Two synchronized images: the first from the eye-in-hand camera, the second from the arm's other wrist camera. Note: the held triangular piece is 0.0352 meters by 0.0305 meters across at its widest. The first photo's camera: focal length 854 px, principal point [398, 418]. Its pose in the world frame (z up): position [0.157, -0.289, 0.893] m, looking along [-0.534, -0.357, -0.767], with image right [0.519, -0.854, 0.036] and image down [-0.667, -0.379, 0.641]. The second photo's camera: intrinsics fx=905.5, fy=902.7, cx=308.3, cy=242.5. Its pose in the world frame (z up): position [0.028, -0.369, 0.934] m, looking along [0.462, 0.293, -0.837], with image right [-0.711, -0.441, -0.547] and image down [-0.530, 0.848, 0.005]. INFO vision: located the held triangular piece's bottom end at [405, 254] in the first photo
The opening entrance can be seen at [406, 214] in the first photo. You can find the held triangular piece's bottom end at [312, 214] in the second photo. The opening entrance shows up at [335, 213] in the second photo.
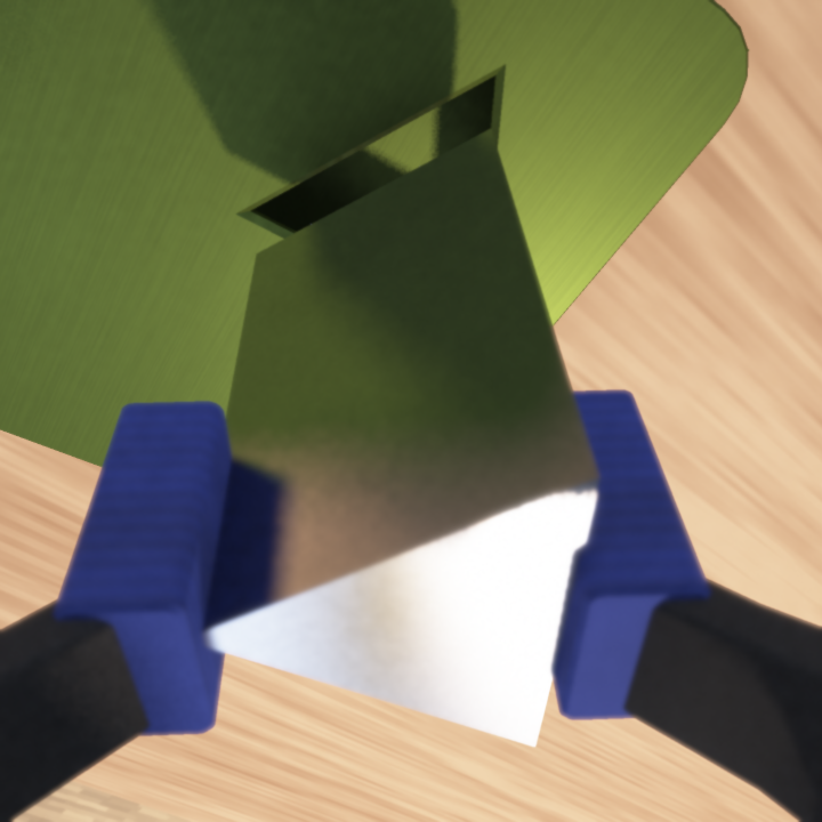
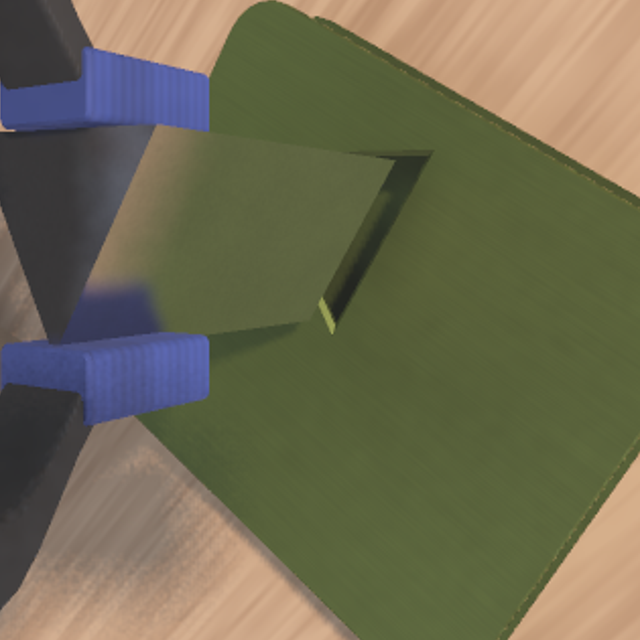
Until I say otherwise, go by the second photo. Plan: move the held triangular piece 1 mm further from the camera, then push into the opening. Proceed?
Yes. It's already straight, so go ahead.
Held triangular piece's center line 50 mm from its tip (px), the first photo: [428, 521]
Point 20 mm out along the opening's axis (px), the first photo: [413, 286]
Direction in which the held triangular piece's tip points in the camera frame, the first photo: [-0.04, -0.64, 0.77]
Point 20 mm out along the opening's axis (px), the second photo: [278, 210]
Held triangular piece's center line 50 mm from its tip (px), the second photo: [124, 207]
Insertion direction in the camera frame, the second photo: [0.55, 0.00, 0.84]
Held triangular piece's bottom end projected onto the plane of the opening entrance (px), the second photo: [339, 215]
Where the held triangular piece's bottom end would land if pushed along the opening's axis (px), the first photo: [402, 220]
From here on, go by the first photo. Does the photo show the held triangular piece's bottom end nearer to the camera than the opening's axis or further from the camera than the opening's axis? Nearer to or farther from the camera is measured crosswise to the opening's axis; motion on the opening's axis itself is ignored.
Further
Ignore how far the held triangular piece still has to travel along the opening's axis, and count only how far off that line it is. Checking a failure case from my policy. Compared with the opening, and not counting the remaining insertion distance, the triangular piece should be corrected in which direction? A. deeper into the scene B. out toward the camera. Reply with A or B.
B
